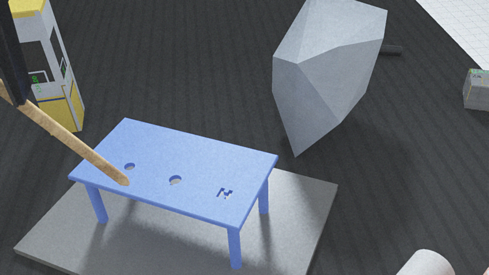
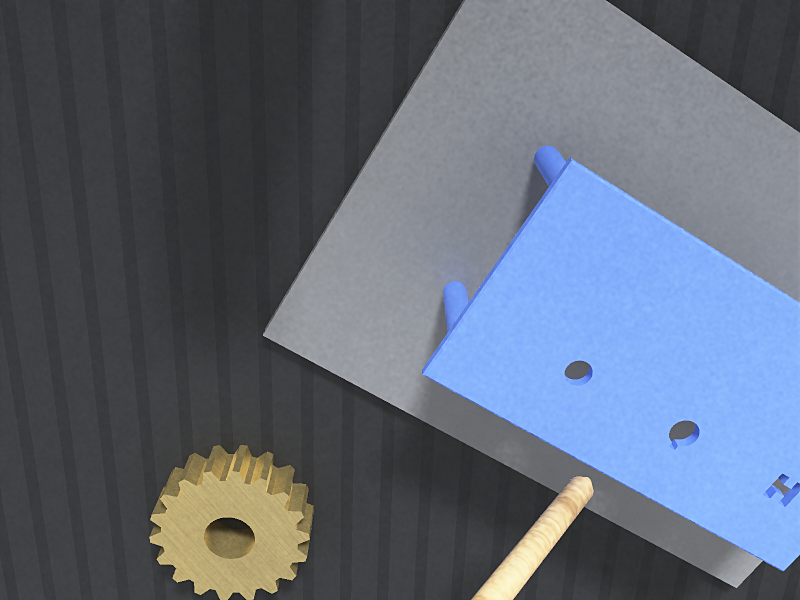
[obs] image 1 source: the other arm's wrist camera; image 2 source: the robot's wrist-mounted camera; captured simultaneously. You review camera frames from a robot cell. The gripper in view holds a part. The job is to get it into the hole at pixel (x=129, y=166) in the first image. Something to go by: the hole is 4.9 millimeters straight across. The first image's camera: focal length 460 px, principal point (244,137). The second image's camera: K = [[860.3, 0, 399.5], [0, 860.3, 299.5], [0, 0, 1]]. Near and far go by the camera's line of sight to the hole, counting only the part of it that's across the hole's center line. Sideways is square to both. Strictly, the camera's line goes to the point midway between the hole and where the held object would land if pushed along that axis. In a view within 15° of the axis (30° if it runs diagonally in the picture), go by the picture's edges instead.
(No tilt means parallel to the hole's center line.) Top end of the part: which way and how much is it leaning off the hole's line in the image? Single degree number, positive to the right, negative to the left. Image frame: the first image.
-31°

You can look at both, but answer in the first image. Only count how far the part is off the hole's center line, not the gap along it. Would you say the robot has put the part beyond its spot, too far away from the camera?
No

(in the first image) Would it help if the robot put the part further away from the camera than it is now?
Yes
